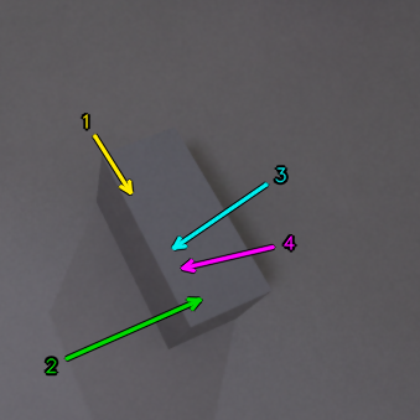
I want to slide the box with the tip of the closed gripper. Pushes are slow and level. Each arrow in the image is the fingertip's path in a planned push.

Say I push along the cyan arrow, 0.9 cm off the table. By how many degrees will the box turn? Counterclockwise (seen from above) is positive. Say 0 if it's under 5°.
0

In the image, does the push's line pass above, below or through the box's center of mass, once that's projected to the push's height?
Through it

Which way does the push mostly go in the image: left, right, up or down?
left
